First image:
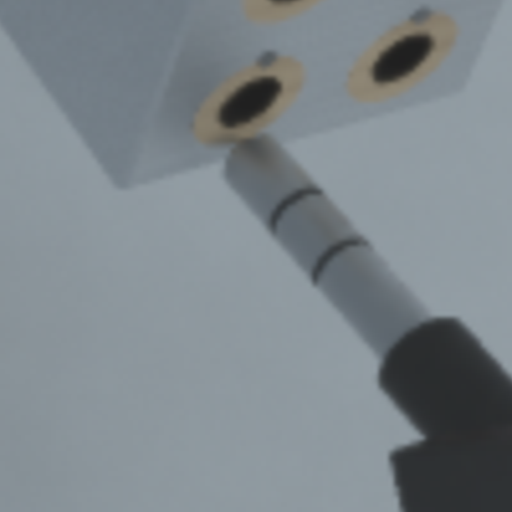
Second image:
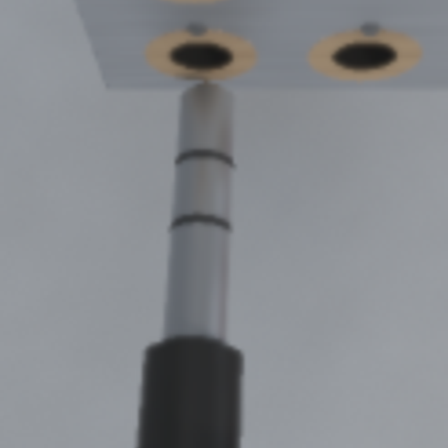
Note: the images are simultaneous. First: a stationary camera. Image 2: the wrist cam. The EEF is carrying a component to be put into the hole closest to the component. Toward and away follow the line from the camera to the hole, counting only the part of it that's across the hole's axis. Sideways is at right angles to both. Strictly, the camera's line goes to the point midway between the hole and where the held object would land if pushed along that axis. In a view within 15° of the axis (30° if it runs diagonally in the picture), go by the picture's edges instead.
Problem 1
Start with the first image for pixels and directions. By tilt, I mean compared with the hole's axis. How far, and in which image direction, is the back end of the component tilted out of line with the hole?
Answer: 4° to the right
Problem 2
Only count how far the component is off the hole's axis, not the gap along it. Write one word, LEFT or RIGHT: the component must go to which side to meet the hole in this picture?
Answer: RIGHT
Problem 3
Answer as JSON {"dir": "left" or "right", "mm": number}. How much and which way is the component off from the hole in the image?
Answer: {"dir": "left", "mm": 3.2}
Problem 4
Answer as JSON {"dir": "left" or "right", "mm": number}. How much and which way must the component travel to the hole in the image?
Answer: {"dir": "right", "mm": 3.2}
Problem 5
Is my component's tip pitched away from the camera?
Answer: Yes.
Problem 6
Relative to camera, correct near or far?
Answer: Near
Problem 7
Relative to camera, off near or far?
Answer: Far
